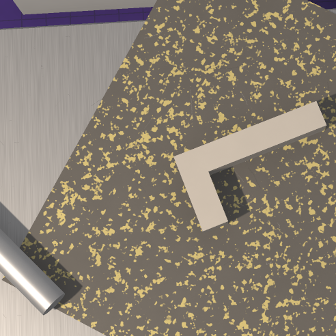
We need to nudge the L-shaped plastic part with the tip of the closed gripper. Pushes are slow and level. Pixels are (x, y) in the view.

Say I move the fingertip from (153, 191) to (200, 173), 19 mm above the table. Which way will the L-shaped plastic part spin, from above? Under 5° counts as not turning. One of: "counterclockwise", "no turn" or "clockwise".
no turn
